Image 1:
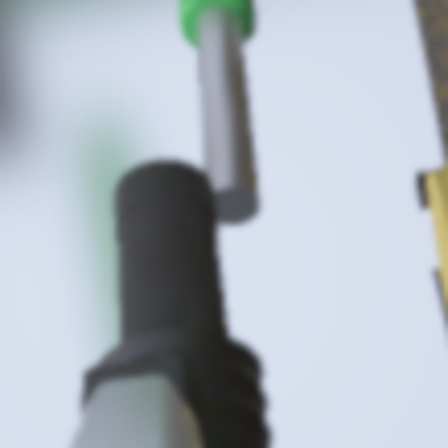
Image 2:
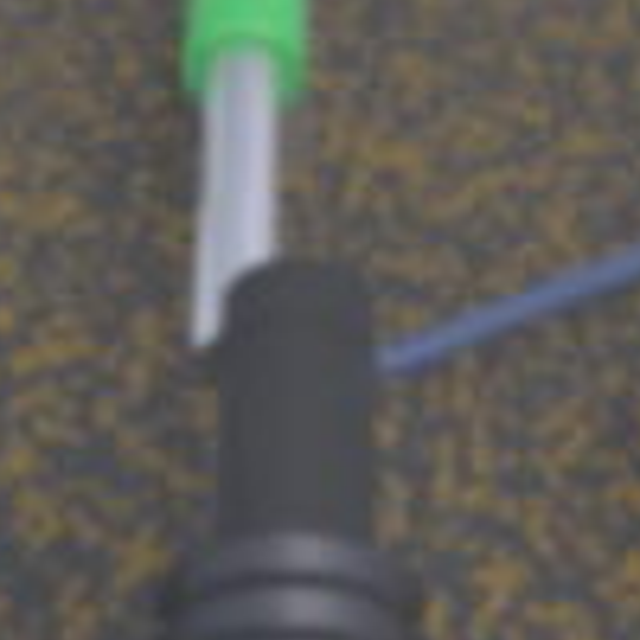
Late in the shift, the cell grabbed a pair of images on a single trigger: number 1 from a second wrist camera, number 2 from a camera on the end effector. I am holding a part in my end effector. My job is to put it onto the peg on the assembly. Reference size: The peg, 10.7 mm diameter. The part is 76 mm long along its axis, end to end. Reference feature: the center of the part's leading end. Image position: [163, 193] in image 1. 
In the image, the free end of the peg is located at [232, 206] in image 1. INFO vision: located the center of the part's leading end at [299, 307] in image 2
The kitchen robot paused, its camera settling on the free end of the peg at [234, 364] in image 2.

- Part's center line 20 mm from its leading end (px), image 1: [170, 279]
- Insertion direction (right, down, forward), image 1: [-0.01, -0.76, 0.65]
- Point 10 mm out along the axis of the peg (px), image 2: [232, 426]
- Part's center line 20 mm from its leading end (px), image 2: [295, 446]
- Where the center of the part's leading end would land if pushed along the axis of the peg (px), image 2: [299, 298]
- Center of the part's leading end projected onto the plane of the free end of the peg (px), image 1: [163, 187]
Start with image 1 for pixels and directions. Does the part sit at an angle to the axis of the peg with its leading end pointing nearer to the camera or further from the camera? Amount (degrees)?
0.8° nearer
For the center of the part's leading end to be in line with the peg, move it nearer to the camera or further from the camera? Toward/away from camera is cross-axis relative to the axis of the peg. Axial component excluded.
Further
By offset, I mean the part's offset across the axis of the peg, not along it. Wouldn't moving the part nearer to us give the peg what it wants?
No
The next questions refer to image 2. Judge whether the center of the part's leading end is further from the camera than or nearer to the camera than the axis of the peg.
Nearer
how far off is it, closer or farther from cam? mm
closer, 11.2 mm
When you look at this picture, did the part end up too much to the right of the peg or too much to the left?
right
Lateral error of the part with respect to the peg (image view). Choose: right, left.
Right
